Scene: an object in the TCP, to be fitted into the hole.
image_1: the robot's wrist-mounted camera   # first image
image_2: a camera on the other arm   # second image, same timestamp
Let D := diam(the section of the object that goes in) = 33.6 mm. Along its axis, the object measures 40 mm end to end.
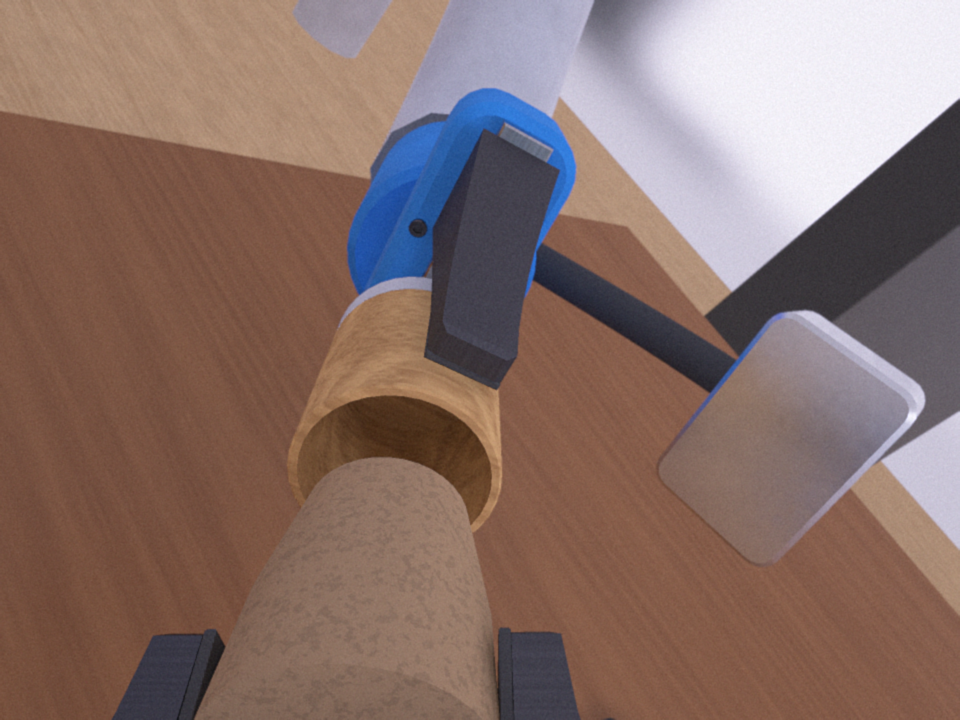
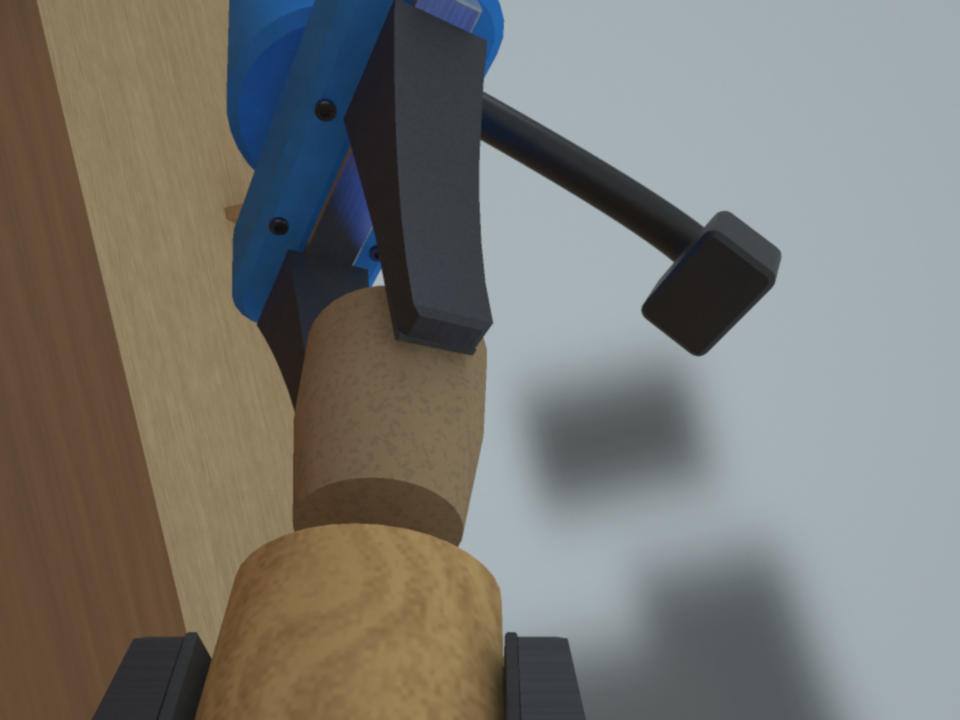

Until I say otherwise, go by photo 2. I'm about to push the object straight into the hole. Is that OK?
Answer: Yes. It's lined up and straight, so push it straight in.
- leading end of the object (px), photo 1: [387, 522]
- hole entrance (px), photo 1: [394, 478]
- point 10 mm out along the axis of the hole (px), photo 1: [388, 516]
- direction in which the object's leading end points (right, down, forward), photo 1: [0.00, -0.49, 0.87]
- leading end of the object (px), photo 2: [378, 530]
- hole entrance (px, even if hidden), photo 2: [370, 598]
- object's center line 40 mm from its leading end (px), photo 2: [397, 358]
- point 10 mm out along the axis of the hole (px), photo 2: [377, 539]
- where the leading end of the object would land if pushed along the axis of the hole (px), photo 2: [370, 598]
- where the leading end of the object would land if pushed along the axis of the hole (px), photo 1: [394, 478]
